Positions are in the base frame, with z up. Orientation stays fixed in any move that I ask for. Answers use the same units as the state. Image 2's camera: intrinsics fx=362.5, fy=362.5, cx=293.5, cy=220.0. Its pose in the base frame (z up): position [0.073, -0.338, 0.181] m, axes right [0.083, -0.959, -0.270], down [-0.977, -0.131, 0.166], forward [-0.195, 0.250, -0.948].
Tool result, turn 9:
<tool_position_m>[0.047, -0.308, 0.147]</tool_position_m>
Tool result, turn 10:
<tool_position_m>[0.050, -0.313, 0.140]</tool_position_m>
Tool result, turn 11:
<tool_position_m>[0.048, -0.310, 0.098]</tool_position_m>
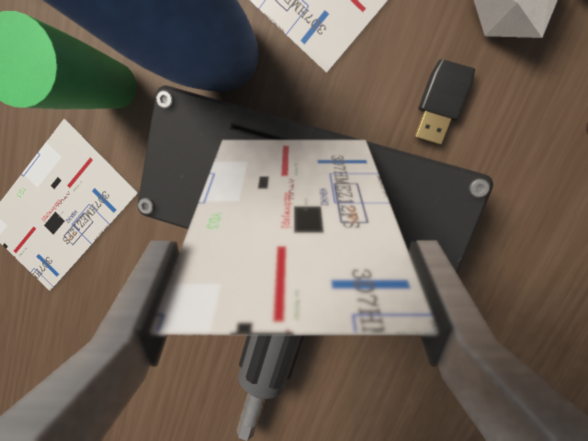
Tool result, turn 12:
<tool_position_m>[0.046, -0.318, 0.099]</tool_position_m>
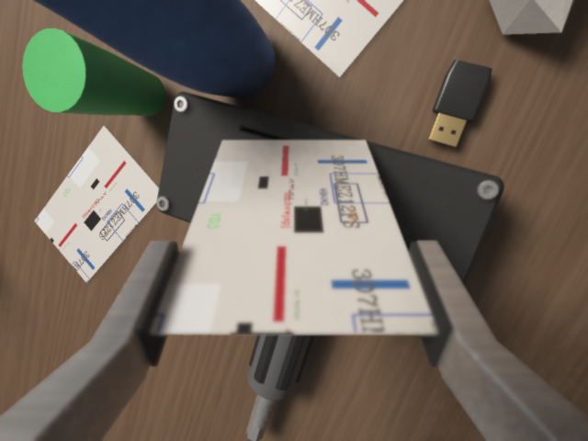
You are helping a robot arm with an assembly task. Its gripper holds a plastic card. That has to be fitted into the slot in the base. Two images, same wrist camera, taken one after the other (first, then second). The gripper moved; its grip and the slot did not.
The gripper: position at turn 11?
[0.048, -0.310, 0.098]
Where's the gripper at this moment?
[0.046, -0.318, 0.099]
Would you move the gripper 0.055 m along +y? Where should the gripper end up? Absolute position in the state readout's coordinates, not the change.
[0.046, -0.263, 0.099]
